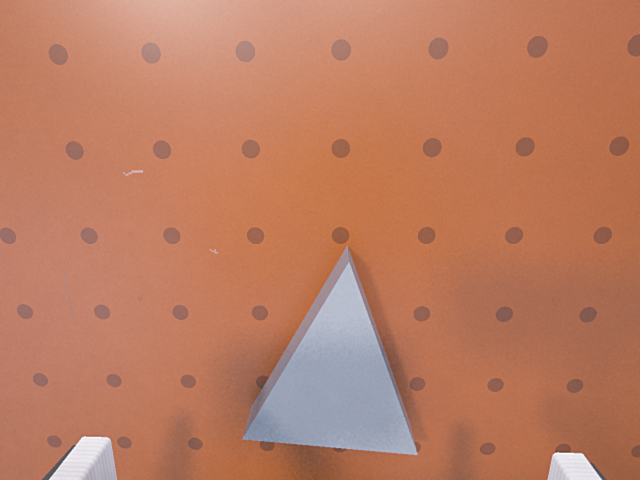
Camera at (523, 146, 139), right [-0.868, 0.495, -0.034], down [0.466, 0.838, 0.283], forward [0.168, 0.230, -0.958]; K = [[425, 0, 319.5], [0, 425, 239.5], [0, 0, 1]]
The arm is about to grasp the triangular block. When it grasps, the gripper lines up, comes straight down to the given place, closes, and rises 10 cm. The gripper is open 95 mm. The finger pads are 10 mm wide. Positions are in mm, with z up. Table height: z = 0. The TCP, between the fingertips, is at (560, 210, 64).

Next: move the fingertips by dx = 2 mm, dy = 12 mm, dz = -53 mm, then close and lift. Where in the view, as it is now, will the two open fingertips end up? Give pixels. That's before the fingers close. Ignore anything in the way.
(208, 368) and (482, 376)

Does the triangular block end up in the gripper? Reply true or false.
true

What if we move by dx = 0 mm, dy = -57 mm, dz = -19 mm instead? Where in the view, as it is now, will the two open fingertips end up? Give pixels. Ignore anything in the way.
(8, 220) and (413, 228)

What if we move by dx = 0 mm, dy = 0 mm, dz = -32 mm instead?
(169, 374) and (494, 384)

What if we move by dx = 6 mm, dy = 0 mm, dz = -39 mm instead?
(162, 370) and (469, 379)

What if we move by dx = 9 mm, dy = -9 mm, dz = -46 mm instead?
(145, 340) and (439, 348)

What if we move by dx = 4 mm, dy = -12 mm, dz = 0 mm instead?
(68, 425) and (509, 439)

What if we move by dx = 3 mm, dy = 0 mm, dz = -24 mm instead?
(151, 395) and (495, 406)
